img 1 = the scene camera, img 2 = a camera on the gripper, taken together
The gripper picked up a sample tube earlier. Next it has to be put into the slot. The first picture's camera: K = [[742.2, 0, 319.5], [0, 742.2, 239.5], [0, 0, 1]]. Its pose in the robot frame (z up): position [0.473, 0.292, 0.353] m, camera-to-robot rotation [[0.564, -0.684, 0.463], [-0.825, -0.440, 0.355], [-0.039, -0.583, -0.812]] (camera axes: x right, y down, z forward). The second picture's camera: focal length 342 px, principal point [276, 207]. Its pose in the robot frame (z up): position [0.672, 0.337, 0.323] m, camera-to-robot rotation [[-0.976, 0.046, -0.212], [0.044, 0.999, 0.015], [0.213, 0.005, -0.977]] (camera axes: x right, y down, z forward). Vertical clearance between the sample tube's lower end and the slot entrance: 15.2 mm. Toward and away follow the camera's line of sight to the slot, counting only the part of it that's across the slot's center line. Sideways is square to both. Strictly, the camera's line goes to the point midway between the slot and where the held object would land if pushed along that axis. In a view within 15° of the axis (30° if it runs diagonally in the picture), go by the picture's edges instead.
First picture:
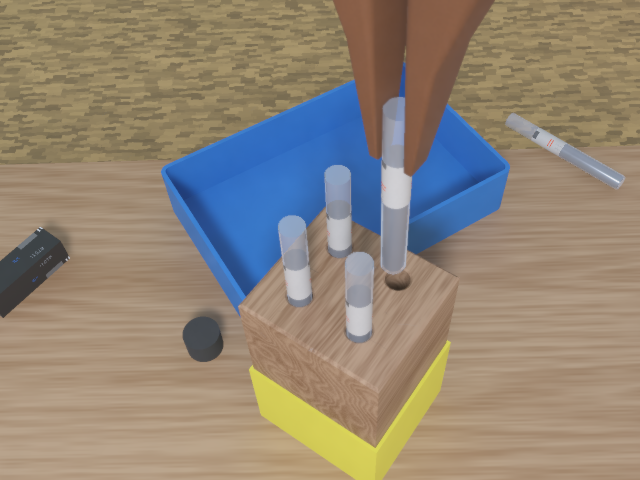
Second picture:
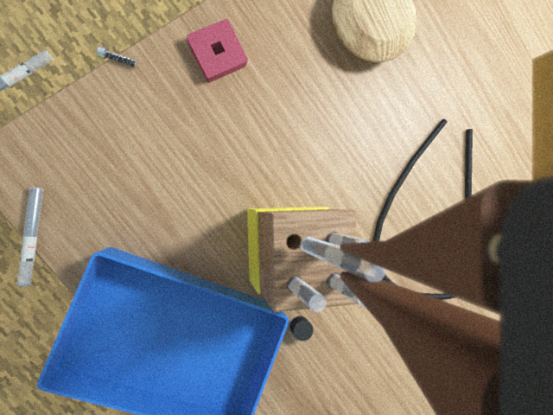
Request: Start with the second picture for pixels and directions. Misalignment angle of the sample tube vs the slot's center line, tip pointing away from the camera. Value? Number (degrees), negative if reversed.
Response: -1
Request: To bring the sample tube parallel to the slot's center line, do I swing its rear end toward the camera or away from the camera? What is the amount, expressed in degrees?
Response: Toward, 1°
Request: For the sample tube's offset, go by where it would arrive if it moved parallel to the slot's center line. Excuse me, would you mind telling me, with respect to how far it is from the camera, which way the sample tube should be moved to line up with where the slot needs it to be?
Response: Nearer the camera
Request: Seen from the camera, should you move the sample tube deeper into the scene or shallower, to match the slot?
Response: Shallower
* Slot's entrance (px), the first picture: [397, 278]
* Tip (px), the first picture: [393, 264]
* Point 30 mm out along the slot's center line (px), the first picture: [401, 233]
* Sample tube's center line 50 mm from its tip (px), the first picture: [396, 178]
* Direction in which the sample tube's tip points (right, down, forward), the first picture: [0.06, 0.57, 0.82]
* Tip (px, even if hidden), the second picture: [307, 244]
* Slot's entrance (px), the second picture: [293, 242]
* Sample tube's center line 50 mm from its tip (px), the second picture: [341, 257]
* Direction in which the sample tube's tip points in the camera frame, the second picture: [-0.23, -0.01, 0.97]
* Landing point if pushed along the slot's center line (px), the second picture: [300, 242]
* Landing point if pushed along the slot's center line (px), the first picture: [391, 286]
